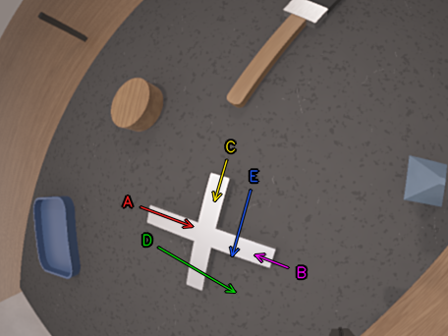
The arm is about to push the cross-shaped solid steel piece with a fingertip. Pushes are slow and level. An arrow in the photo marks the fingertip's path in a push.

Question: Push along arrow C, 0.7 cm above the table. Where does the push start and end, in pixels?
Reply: From (226, 160) to (214, 200)

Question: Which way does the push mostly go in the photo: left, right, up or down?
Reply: down

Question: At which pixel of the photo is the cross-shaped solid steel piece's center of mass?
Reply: (206, 233)

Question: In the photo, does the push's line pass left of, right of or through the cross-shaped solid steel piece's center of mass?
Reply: Through it

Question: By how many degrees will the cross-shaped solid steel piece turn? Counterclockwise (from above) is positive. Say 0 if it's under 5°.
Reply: 0
